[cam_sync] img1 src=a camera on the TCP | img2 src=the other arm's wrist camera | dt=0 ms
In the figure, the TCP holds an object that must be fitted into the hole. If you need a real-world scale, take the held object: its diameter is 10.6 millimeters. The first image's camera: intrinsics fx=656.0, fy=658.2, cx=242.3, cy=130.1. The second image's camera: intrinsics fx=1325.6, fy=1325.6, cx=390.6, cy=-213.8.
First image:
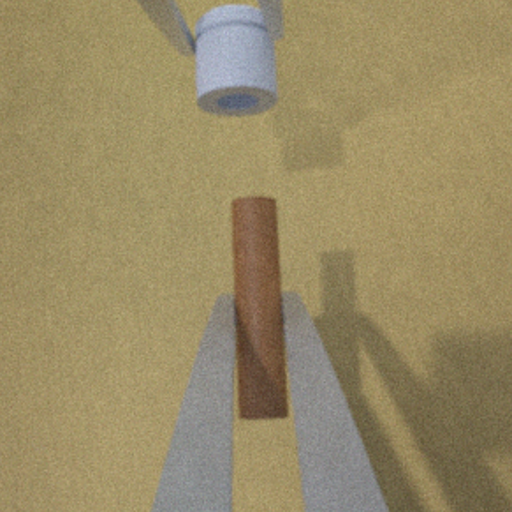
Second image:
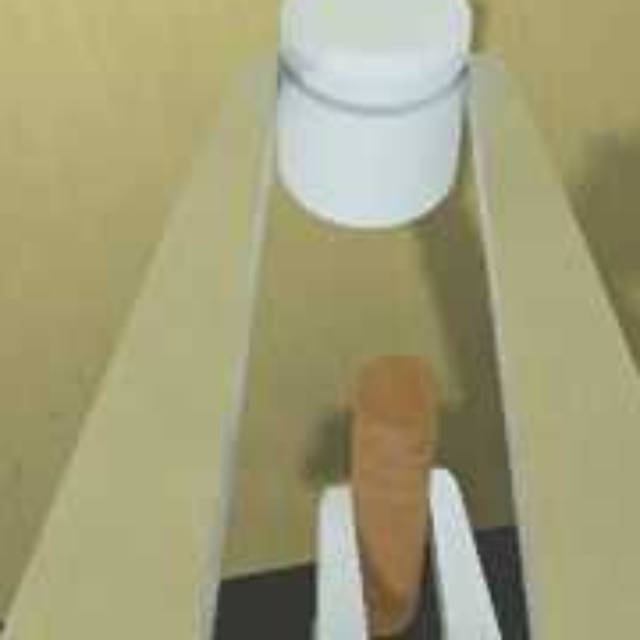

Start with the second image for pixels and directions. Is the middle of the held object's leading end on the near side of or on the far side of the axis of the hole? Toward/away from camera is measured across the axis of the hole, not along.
Near side

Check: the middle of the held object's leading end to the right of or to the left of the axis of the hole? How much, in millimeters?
6 mm right

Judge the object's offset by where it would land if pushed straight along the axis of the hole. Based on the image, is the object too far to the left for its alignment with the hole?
No

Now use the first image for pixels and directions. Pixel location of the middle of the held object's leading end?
x=253, y=201

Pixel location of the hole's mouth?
x=237, y=102

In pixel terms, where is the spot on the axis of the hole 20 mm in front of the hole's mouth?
x=240, y=175

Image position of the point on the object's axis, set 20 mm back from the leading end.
x=257, y=289

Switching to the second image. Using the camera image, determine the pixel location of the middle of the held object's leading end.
x=398, y=390

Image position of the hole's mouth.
x=367, y=157

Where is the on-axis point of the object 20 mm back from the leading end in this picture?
x=390, y=486

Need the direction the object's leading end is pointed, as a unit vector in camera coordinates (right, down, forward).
[0.05, -0.87, -0.50]

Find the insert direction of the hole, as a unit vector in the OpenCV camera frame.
[0.05, -0.87, -0.50]

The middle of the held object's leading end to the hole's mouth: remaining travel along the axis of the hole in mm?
30 mm

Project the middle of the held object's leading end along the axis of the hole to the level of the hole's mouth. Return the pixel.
x=413, y=224

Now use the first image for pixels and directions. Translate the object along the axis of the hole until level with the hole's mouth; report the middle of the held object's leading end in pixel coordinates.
x=248, y=84

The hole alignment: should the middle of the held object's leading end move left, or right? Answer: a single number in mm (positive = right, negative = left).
-3

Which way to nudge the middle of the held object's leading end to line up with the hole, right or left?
Left

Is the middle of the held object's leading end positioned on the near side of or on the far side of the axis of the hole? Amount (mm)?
11 mm to the near side

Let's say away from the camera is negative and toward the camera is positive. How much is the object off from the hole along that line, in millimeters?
+11 mm
